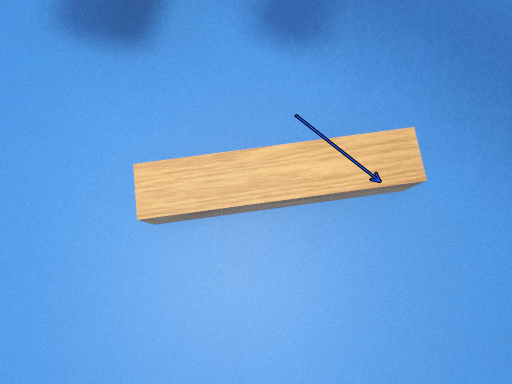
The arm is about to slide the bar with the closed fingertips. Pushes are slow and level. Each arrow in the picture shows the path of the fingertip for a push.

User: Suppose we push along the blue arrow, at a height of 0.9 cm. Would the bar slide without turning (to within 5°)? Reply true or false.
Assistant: false
